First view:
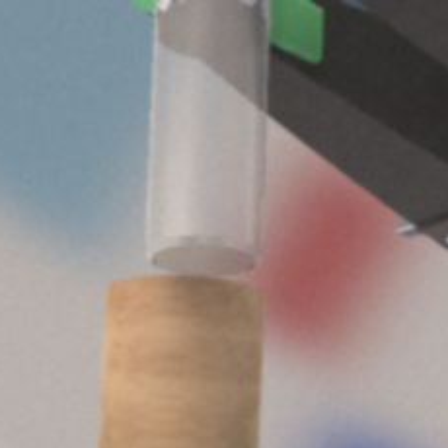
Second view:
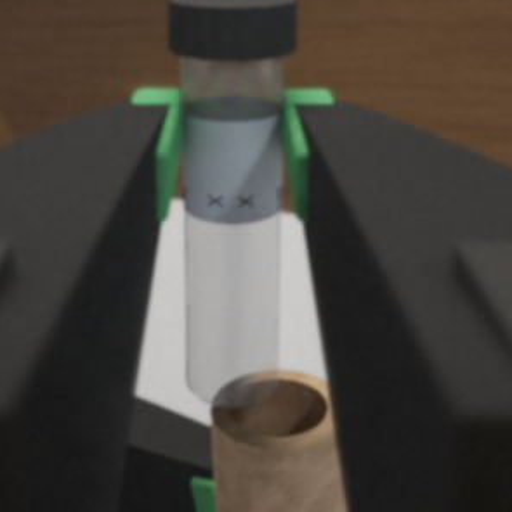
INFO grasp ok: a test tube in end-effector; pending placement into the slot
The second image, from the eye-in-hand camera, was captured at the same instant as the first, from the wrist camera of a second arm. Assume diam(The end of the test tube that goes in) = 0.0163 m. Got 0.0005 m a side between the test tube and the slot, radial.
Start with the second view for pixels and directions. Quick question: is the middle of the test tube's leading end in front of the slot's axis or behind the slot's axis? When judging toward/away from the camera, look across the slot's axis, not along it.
behind

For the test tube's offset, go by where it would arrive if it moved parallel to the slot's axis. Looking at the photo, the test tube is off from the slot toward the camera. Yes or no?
No

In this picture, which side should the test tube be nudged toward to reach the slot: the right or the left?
It should be nudged toward the right.

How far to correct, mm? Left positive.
-7.9 mm

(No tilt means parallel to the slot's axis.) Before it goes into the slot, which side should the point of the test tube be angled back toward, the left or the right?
It should be angled back toward the right.

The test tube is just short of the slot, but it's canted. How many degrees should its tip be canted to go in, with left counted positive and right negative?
-3°

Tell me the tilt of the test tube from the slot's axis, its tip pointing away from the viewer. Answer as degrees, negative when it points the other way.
1

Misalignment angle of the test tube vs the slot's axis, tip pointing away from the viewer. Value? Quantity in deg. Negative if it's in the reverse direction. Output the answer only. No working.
1
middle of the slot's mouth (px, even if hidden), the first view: (185, 294)
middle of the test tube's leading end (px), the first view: (203, 261)
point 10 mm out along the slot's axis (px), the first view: (188, 227)
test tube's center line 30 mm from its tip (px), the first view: (210, 55)
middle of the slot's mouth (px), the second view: (278, 406)
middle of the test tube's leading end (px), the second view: (232, 383)
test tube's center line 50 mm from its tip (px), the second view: (232, 111)
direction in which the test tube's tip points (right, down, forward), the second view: [0.00, 0.97, 0.25]
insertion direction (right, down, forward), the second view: [0.05, 0.97, 0.22]
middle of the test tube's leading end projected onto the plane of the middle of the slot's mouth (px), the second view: (232, 397)
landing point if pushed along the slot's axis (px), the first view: (202, 282)
